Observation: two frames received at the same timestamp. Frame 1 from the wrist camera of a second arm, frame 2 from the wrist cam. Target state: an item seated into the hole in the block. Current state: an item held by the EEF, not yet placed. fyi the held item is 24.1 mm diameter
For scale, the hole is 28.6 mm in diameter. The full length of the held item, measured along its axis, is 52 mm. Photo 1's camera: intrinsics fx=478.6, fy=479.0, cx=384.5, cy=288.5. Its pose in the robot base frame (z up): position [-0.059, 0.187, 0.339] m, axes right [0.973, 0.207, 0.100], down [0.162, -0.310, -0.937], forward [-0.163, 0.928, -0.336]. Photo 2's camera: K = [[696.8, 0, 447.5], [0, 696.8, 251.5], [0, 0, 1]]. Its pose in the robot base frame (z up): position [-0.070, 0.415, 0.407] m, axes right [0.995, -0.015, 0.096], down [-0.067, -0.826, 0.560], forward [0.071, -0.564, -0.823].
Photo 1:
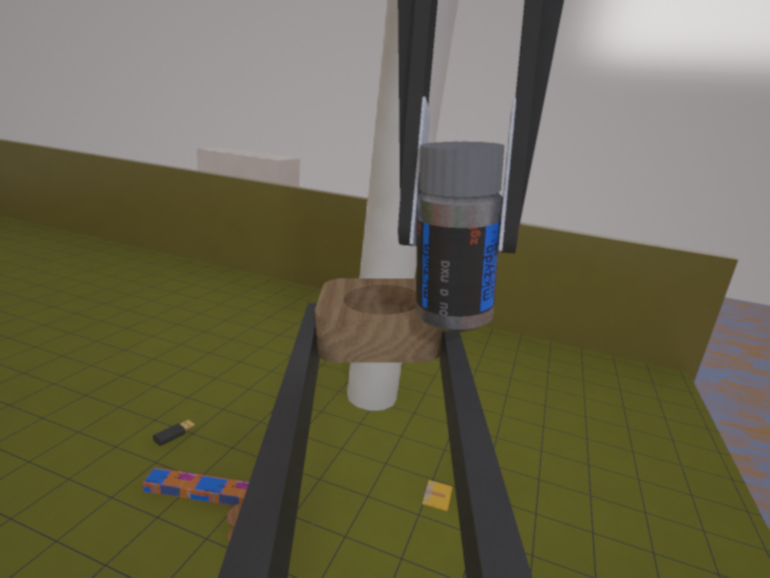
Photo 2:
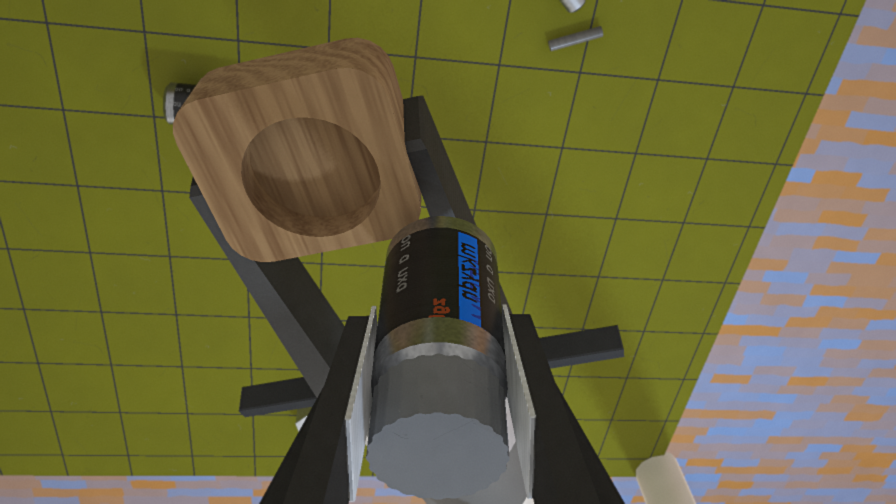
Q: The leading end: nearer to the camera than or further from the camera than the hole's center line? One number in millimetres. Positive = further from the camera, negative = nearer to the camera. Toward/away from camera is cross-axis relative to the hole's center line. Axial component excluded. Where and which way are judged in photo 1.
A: -21.3
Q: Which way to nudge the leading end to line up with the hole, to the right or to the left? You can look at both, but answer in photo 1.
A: Left
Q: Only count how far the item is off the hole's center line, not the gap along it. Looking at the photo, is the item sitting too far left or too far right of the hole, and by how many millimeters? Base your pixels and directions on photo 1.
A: Too far right, 23.9 mm
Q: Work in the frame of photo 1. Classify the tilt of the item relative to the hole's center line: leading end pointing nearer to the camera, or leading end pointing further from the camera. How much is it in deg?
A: Further, 1°
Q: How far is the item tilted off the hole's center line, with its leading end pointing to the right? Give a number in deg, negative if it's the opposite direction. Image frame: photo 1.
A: 1
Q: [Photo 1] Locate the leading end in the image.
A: (453, 317)
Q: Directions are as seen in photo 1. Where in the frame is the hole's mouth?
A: (383, 298)
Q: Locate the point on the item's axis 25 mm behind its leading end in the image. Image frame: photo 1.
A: (457, 241)
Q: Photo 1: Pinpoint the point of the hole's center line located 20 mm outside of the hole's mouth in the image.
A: (383, 245)
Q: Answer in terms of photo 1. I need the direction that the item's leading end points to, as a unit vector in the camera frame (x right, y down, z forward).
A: [0.01, 0.93, 0.37]
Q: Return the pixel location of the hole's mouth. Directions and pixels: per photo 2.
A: (311, 180)
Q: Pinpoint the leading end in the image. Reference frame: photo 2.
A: (441, 255)
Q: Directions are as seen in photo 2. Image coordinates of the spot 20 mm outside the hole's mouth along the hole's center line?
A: (294, 236)
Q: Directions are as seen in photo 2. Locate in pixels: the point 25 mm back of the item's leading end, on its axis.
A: (440, 337)
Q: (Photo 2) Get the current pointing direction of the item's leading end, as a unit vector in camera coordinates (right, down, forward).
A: [0.00, -0.61, 0.79]
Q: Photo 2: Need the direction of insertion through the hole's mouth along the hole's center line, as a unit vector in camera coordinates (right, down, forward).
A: [0.00, -0.60, 0.80]
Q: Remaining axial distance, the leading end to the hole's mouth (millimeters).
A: 2.8 mm
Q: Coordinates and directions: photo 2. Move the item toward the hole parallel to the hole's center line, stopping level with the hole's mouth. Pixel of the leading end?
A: (441, 248)
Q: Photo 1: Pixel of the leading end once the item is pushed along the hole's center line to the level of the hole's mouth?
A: (453, 325)
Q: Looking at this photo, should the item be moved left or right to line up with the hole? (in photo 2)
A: It should be moved left.
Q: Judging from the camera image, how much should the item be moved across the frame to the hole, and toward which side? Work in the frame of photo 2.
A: 29.5 mm toward the left
